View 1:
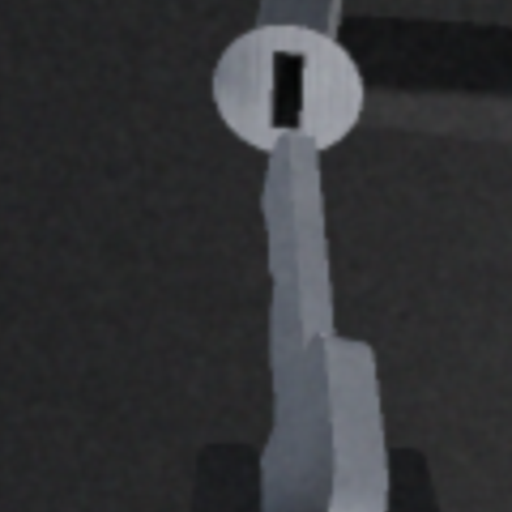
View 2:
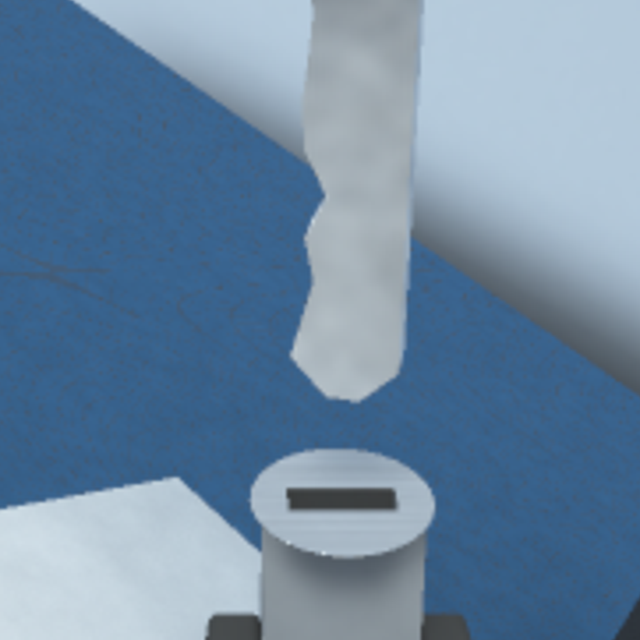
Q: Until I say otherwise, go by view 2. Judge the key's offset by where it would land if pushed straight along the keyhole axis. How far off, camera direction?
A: 0.9 mm too close to the camera.
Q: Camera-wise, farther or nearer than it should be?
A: Nearer
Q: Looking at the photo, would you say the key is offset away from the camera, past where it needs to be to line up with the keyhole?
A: No
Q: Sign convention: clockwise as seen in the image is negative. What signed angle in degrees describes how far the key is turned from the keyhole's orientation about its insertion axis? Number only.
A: -15.1
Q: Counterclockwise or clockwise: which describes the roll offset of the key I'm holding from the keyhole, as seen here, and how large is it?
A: Clockwise, 15.1°.
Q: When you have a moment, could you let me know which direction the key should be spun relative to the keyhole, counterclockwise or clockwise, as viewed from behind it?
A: Counterclockwise
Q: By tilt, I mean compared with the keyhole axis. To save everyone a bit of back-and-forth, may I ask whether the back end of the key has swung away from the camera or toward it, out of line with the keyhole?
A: Toward
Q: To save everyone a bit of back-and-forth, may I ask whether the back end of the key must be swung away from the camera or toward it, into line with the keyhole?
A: Away
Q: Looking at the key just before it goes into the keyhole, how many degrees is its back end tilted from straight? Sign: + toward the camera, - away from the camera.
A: +7.7°
